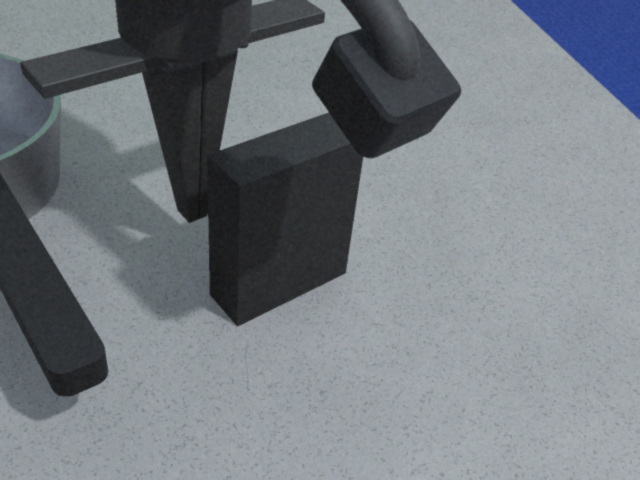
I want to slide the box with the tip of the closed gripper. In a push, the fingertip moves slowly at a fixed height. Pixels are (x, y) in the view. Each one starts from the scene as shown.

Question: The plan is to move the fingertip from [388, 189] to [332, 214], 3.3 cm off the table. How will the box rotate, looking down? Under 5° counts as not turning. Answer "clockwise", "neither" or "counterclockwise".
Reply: neither

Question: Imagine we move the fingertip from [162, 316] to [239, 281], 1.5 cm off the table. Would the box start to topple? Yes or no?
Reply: No

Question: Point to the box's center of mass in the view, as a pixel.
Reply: [283, 220]

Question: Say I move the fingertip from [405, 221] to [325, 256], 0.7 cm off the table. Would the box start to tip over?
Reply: No

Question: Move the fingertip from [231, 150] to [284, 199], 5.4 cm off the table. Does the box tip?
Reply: Yes

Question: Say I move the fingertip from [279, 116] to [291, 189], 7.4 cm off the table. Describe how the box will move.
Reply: It starts to tip over.

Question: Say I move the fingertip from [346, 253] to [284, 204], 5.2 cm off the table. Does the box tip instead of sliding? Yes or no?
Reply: Yes

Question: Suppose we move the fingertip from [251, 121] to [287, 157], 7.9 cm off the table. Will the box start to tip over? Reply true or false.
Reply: true
